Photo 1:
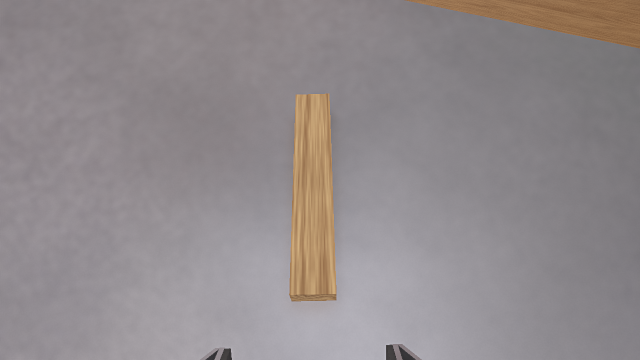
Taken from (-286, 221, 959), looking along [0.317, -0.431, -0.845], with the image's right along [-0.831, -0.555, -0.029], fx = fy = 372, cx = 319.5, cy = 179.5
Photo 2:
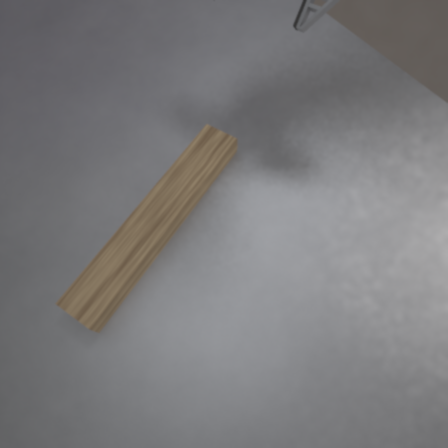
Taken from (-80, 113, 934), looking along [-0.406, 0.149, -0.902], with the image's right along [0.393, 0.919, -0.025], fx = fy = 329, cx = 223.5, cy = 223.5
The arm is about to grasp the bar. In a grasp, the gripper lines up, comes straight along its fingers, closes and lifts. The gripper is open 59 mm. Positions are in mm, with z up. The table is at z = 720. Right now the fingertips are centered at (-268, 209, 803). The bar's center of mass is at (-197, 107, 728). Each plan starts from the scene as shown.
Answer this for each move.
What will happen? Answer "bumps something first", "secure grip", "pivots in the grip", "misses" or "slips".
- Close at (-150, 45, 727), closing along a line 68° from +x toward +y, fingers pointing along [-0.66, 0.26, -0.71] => slips
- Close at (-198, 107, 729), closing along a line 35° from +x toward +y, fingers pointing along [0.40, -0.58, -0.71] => secure grip
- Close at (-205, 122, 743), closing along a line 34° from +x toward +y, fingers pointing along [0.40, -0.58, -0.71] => misses
